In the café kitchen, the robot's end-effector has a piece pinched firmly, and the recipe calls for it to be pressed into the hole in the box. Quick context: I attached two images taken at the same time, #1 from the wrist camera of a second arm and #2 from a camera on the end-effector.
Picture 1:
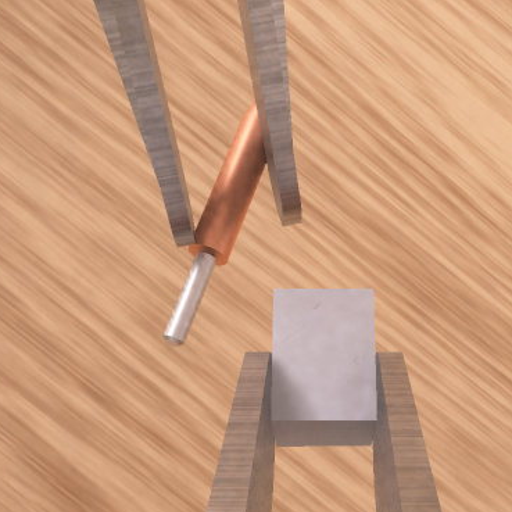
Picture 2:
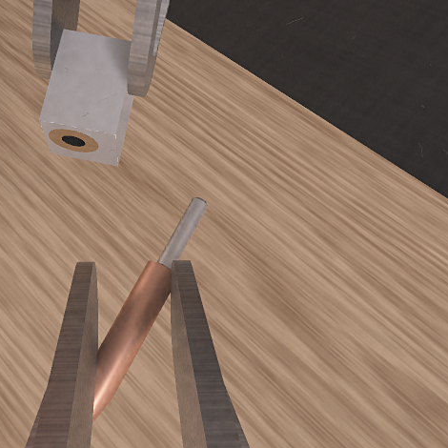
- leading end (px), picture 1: (172, 343)
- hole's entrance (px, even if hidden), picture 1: (332, 305)
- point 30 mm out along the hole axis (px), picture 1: (330, 139)
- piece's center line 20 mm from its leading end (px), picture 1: (211, 245)
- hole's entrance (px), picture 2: (73, 140)
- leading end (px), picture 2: (201, 200)
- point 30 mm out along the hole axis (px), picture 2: (36, 288)
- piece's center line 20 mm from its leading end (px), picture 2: (158, 277)
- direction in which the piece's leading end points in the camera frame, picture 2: [0.49, -0.85, 0.21]
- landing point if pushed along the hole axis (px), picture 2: (201, 198)
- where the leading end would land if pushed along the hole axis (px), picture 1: (171, 346)

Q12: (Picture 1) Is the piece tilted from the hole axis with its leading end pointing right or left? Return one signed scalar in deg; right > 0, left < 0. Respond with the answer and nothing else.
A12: -17

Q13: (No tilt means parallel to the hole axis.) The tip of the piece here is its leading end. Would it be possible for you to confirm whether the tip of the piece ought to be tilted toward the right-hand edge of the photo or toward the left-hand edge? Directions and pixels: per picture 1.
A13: It ought to be tilted toward the right-hand edge.

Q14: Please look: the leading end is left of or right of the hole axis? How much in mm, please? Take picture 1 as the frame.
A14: left, 26 mm

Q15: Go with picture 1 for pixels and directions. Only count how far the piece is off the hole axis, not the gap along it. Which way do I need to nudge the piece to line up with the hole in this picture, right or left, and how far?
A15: Right, 26 mm

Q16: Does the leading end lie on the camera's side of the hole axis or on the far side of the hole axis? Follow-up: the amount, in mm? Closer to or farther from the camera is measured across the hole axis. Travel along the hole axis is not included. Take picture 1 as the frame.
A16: far side, 21 mm

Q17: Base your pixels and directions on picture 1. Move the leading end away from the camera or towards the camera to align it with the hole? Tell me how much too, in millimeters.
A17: towards, 21 mm

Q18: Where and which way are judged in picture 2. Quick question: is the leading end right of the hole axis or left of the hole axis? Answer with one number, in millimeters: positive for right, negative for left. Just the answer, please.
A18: 29

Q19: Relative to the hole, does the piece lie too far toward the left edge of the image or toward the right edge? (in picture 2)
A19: It lies too far toward the right edge.

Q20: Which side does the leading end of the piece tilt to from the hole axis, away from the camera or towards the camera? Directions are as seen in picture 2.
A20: towards

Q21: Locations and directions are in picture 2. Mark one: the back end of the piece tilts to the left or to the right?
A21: left
